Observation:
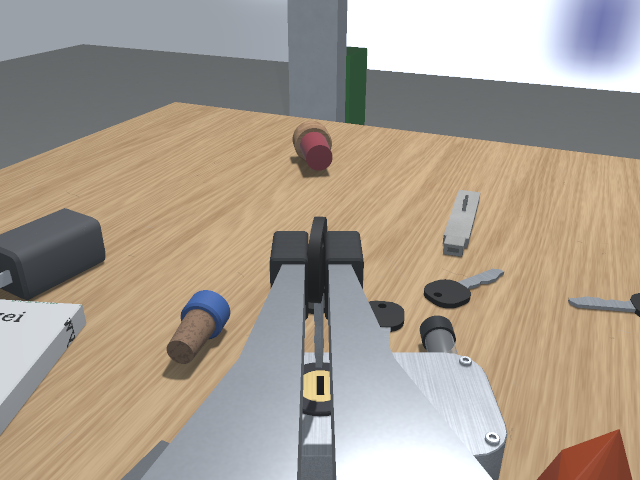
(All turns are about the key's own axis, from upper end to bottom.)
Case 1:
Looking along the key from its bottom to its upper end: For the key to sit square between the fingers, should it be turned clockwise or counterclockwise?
clockwise
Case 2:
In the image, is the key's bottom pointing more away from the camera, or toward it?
away
